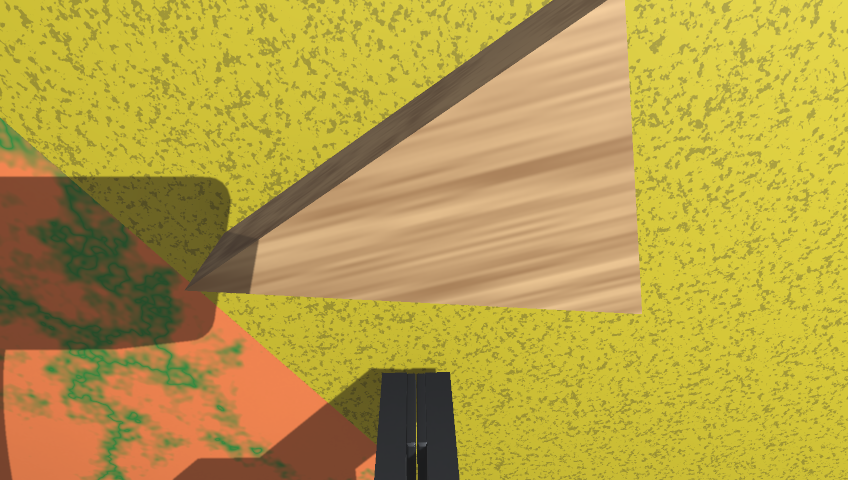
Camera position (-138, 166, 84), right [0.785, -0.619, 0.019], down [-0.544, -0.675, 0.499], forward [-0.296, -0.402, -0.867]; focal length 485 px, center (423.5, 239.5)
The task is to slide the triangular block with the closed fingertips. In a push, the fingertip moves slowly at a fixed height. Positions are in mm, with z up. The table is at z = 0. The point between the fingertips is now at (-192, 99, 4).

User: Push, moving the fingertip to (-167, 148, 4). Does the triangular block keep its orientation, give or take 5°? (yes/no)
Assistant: no
